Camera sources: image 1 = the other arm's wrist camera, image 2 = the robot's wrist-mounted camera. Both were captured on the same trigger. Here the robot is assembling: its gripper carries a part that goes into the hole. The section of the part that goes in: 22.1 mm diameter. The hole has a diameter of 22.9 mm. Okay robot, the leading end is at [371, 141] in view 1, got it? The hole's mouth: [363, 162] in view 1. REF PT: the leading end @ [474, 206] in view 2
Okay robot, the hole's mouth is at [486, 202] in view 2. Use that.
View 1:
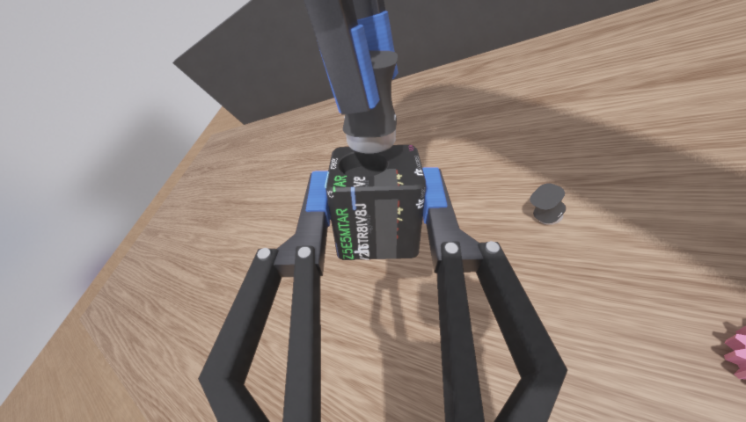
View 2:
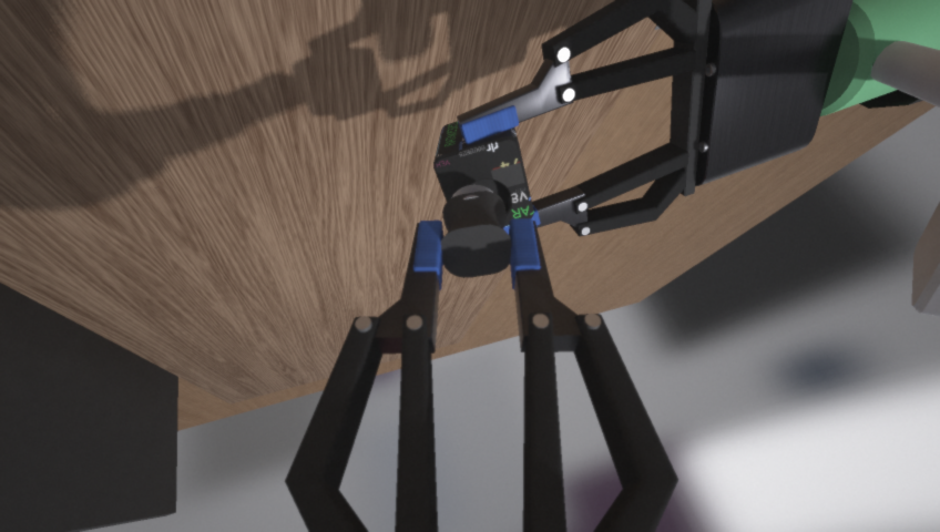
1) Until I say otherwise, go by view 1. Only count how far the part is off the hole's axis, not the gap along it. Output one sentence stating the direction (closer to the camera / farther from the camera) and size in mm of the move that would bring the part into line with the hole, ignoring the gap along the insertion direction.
Move it 4.5 mm closer to the camera.
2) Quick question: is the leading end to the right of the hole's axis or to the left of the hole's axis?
Right
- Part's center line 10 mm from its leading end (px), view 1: [370, 120]
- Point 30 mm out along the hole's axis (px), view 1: [359, 96]
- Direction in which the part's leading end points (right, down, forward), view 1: [0.04, 0.75, 0.66]
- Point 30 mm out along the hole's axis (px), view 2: [488, 239]
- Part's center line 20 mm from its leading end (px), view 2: [475, 231]
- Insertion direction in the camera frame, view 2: [0.01, -0.62, 0.78]
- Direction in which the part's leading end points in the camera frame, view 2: [-0.01, -0.62, 0.78]
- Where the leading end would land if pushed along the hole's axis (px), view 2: [474, 197]
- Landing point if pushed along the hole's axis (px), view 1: [371, 157]
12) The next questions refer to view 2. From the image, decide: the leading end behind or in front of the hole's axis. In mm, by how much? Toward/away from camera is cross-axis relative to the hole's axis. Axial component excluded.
In front, 2.8 mm
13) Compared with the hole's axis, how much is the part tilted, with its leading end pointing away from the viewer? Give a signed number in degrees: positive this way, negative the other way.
0
